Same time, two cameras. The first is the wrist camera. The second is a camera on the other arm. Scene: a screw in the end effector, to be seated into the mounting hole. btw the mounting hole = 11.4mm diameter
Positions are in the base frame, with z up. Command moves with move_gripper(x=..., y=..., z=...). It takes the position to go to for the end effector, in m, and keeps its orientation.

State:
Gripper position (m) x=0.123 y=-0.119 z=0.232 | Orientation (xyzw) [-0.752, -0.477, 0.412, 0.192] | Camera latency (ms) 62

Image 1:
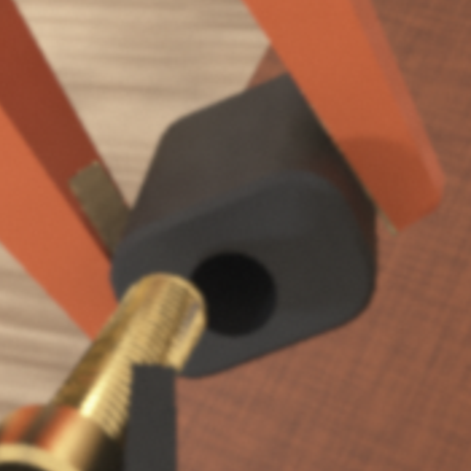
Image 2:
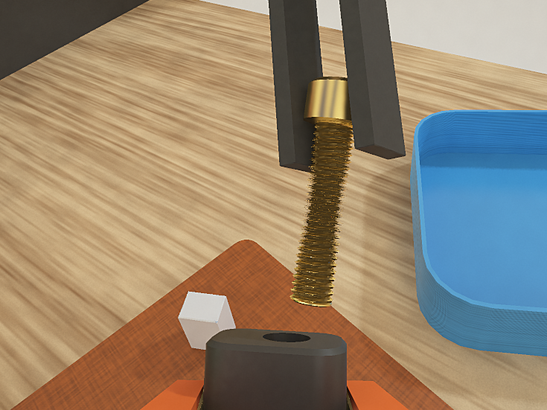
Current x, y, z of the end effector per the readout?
x=0.123 y=-0.119 z=0.232
